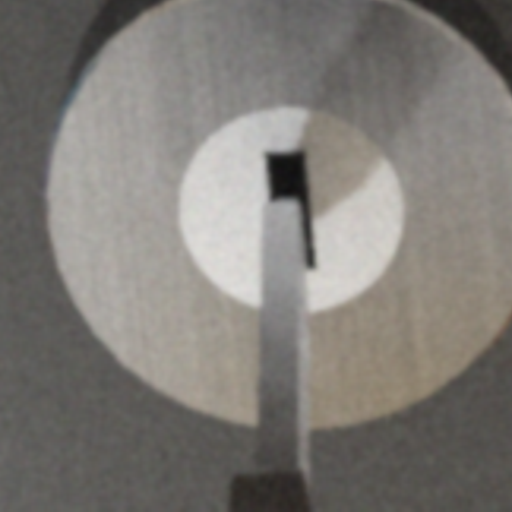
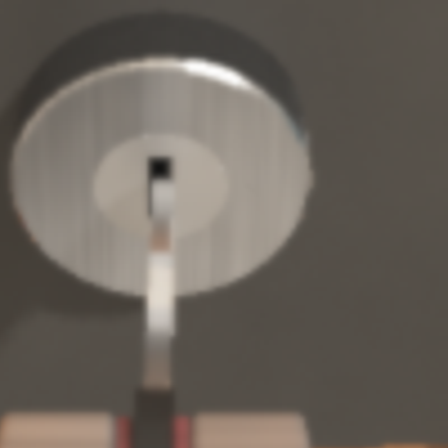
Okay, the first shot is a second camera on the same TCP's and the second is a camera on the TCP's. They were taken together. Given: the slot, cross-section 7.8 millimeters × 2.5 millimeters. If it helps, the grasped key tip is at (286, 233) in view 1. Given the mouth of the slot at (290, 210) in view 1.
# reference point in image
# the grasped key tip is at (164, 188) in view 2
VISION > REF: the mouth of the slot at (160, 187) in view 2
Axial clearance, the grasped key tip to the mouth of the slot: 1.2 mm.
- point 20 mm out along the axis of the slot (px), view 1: (280, 392)
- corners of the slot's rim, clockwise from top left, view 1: (264, 152), (305, 149), (317, 269), (276, 271)
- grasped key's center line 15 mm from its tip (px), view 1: (285, 370)
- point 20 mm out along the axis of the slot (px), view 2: (161, 324)
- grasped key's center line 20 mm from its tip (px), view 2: (159, 324)
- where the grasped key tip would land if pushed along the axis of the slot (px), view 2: (164, 181)
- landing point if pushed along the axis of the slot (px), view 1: (286, 224)
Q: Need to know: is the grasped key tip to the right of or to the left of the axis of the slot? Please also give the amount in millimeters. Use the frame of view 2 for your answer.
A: 0.4 mm right
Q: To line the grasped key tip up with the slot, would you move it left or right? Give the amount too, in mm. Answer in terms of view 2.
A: 0.4 mm left
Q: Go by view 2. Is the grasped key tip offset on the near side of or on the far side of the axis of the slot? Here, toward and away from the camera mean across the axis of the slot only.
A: near side
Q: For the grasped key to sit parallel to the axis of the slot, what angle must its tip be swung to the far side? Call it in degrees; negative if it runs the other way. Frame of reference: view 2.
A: -1
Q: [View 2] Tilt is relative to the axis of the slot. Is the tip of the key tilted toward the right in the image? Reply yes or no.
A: yes
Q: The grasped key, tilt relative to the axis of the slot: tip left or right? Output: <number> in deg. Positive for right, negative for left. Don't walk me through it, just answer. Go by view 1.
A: -2
